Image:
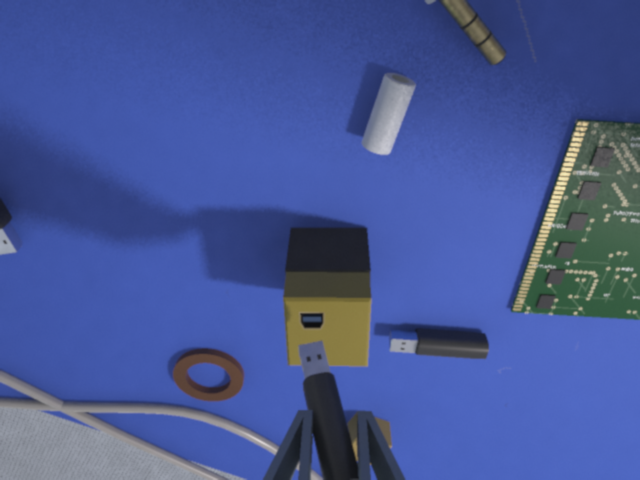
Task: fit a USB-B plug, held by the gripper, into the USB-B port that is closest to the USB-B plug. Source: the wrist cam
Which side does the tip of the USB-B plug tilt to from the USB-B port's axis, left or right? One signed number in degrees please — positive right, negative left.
-15
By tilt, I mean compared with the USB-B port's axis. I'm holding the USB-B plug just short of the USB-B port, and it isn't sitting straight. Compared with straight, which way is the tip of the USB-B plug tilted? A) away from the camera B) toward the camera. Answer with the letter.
B
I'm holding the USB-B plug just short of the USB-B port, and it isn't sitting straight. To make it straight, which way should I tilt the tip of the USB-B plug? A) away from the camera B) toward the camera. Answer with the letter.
A
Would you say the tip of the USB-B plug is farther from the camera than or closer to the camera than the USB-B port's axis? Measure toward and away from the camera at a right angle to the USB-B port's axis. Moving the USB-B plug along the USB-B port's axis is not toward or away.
Closer
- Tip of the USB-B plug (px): (310, 347)
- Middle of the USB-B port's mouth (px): (312, 320)
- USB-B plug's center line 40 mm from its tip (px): (340, 471)
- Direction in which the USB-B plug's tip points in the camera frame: [-0.22, -0.75, 0.62]
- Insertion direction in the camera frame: [0.03, -0.57, 0.82]
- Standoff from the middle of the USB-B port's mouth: 0.0138 m
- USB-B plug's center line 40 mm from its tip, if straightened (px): (303, 456)
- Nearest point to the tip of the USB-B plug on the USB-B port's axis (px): (310, 349)
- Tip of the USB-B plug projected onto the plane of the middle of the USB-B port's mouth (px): (311, 318)
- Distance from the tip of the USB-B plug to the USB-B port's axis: 0.0008 m
